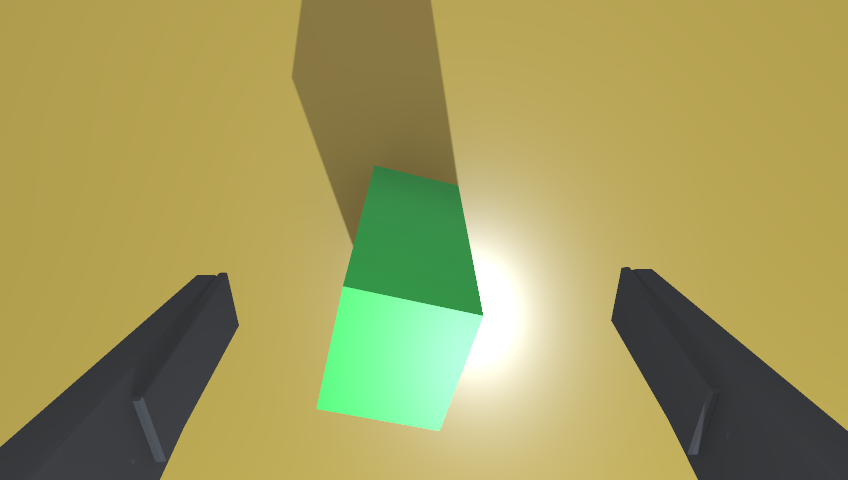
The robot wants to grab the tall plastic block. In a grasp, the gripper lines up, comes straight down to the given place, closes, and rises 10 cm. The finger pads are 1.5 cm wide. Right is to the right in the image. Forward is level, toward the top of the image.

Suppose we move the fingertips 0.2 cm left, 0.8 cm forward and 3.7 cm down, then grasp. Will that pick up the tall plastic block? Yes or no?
No

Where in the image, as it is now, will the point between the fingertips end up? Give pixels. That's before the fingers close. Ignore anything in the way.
(418, 201)
